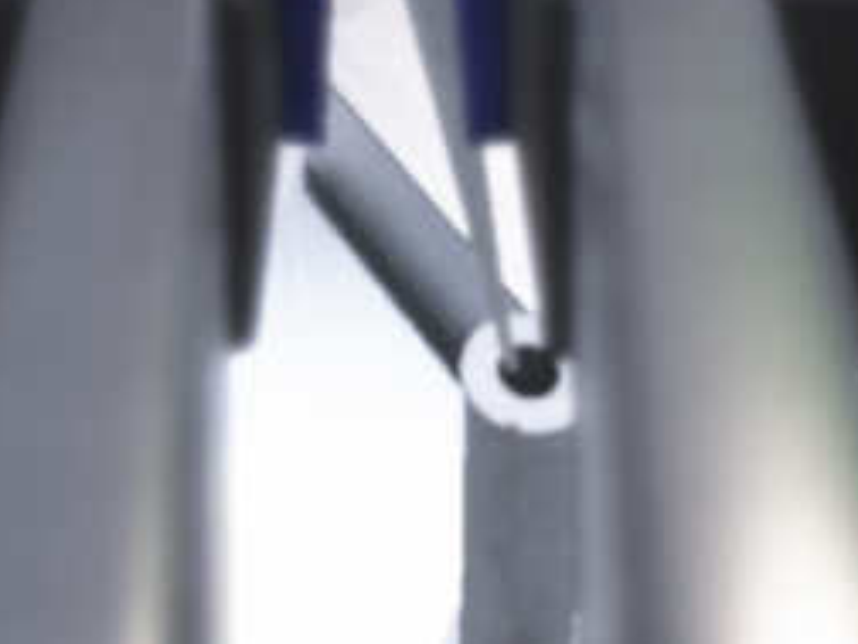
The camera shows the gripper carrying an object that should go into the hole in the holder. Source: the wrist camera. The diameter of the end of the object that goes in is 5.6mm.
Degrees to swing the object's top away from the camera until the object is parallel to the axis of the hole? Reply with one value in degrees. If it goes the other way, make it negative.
-6
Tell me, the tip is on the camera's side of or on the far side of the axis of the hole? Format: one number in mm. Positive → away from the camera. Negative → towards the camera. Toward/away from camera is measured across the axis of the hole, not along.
-3.6
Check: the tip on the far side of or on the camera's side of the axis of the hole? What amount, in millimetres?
camera's side, 3.6 mm
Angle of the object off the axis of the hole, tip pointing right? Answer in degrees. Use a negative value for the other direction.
10
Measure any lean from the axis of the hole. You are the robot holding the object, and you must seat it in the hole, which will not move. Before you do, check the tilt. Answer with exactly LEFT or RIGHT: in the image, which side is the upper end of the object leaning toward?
LEFT
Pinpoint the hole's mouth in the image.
(528, 371)
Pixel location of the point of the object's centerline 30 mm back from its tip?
(454, 100)
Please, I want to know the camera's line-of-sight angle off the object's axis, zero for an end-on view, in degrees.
42 deg
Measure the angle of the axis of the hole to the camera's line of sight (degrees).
35 deg
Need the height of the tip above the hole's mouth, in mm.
5.7 mm
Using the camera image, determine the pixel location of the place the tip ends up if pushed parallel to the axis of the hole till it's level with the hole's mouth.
(508, 404)
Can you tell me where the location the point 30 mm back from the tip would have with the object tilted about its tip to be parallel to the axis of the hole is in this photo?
(519, 129)
